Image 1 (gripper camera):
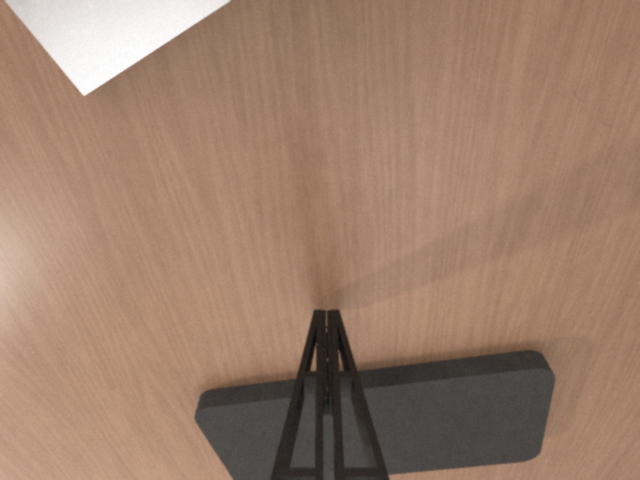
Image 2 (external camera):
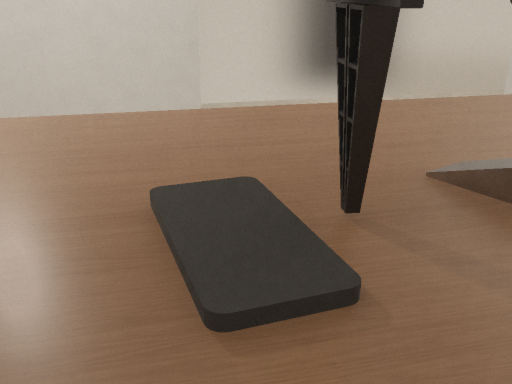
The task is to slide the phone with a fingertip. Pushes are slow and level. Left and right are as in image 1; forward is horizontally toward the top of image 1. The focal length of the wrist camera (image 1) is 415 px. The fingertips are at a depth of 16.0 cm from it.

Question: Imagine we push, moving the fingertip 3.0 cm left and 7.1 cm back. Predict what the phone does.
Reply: It slides, and turns counterclockwise by about 20° (seen from above).

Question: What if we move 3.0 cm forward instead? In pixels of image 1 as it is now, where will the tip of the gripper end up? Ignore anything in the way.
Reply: [327, 256]
